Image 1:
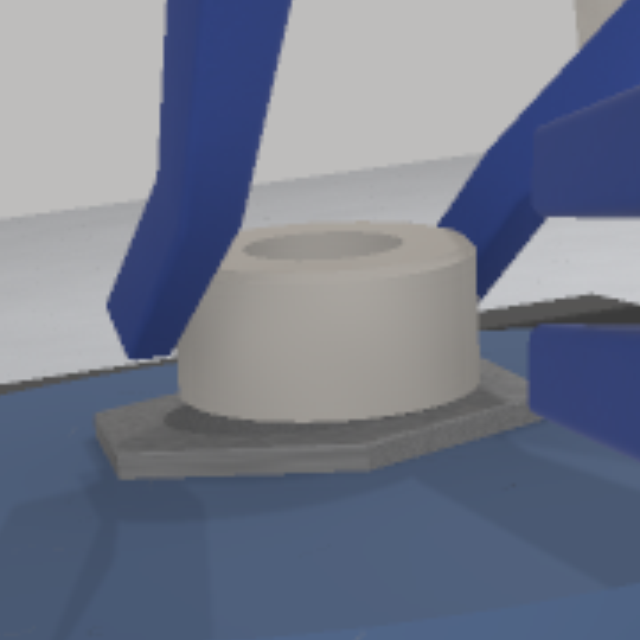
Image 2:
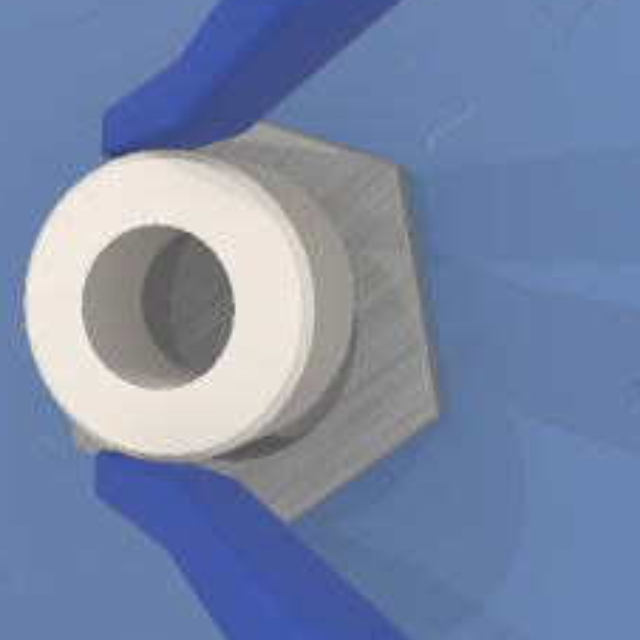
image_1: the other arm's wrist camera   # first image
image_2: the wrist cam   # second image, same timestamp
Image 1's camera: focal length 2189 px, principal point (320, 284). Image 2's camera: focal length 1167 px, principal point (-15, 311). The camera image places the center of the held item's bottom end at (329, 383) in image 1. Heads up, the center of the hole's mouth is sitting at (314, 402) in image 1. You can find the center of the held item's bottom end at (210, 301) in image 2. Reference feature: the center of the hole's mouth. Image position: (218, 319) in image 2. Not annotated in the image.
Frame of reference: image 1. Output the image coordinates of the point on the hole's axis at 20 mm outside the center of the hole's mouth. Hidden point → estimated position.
(297, 245)
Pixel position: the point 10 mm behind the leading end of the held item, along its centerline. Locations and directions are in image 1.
(325, 306)
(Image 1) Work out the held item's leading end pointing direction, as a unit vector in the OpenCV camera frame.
[0.05, 0.98, 0.19]
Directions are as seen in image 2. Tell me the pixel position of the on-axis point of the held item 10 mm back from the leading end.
(180, 304)
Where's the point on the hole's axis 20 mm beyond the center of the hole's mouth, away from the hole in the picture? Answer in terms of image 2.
(143, 331)
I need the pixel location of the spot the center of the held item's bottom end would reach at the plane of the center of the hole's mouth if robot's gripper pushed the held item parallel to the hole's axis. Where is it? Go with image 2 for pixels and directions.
(216, 300)
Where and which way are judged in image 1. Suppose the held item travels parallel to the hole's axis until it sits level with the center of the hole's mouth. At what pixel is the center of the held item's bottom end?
(331, 398)
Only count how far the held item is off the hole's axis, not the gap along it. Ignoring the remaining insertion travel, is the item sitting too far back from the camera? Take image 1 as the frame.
Yes.
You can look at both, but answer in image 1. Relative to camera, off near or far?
Far
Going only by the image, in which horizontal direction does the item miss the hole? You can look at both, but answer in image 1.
Rightward
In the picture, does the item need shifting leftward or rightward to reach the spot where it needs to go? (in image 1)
It needs shifting leftward.
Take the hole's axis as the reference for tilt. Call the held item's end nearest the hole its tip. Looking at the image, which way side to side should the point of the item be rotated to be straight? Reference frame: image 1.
Right
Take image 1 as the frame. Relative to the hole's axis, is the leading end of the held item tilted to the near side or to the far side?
far side
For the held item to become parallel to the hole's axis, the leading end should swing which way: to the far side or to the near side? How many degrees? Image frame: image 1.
4° to the near side
